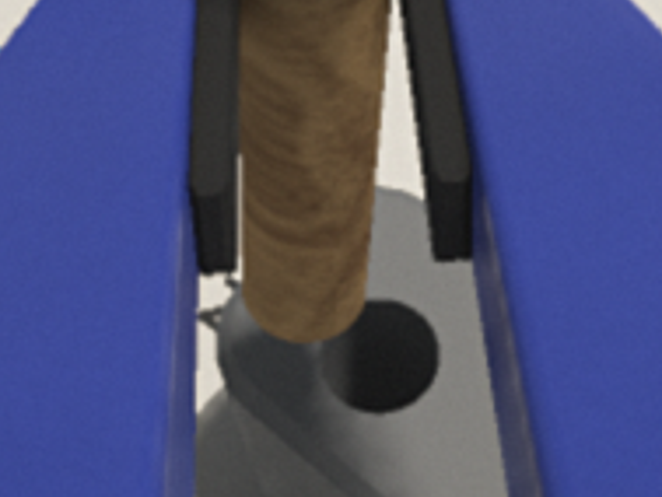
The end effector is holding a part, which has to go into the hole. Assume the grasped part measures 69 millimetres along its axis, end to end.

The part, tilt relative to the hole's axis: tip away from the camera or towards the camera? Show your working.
Tip at (303, 285)
30 mm back along its center line: (313, 45)
If it were straight, that would be at (254, 73)
The difference has a component of 18.1 px away from the camera
At about 12.59 px/mm, that's 18.1 / 12.59 = 1.4 mm
Its upper end leans asin(1.4 / 30) = 3° that way, so its tip points towards the camera
Answer: towards
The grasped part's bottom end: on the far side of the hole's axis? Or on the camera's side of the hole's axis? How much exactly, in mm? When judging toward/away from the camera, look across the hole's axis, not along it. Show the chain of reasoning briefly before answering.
Tip at (303, 285), hole at (379, 355)
Gap along the axis ≈ 13.3 mm
Pushed straight in, it lands at (320, 357)
Its miss has a component of 9.0 px away from the camera
Scale that way ≈ 11.18 px/mm
Offset = 9.0 / 11.18 = 0.8 mm
Answer: 0.8 mm to the far side
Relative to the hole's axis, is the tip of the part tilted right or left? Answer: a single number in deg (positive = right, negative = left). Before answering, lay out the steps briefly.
Tip at (303, 285)
30 mm back along its center line: (313, 45)
If it were straight, that would be at (254, 73)
The difference has a component of 63.2 px right
At about 15.27 px/mm, that's 63.2 / 15.27 = 4.1 mm
Its upper end leans asin(4.1 / 30) = 8° that way, so its tip points left
Answer: -8
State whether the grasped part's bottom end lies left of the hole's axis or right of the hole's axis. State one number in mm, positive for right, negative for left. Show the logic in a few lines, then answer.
Tip at (303, 285), hole at (379, 355)
Gap along the axis ≈ 13.3 mm
Pushed straight in, it lands at (320, 357)
Its miss has a component of 58.2 px left
Scale that way ≈ 11.79 px/mm
Offset = 58.2 / 11.79 = 4.9 mm
Answer: -4.9
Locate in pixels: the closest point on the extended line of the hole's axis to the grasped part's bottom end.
(366, 282)
